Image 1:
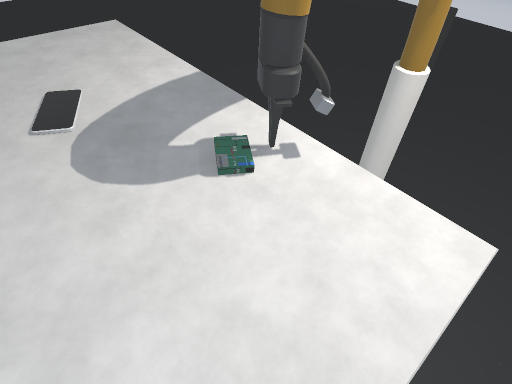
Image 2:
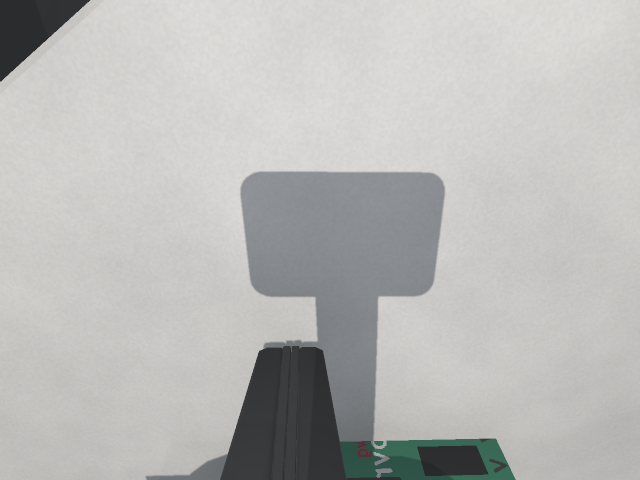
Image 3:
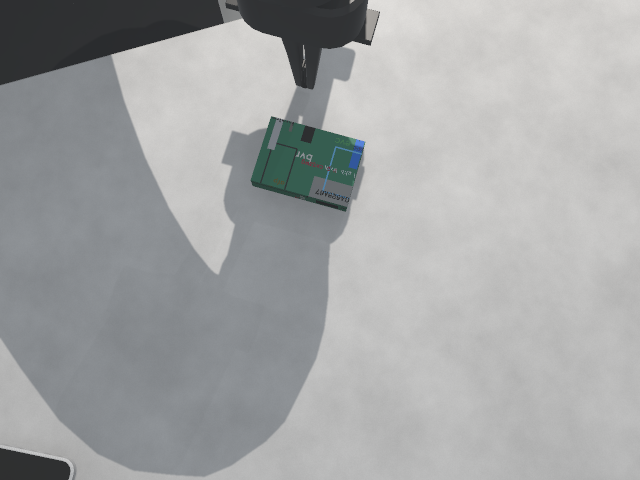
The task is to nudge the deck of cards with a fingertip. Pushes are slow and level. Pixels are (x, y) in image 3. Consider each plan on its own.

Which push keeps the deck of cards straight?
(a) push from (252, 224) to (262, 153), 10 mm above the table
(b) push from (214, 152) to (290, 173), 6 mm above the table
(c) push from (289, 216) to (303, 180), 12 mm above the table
(c)
